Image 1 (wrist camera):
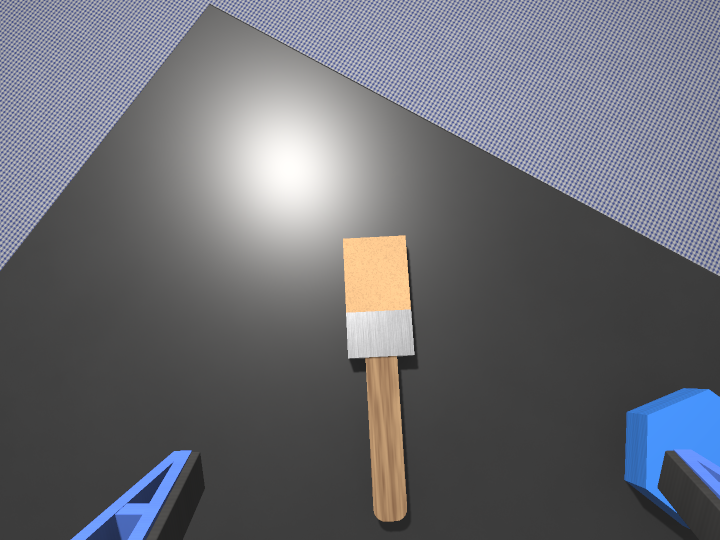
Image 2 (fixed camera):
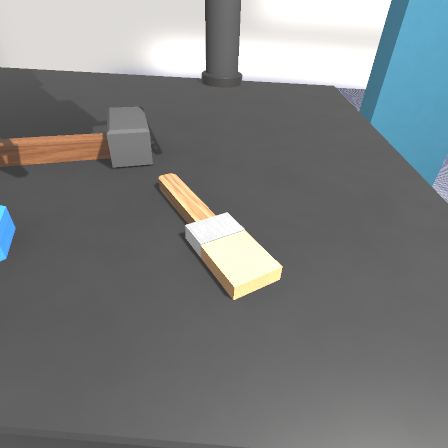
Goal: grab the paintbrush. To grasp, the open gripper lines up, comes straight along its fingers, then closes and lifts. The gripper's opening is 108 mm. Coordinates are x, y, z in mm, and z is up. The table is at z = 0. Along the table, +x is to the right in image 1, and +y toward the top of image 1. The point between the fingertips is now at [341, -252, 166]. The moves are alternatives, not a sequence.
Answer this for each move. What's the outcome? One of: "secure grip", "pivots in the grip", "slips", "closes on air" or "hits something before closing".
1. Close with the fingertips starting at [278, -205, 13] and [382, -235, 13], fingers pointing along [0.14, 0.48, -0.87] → slips
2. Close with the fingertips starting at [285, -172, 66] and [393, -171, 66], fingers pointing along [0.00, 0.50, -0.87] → closes on air
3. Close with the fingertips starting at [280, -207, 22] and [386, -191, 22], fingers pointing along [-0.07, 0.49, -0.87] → closes on air
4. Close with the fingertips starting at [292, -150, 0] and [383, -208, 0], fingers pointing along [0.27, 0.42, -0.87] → hits something before closing
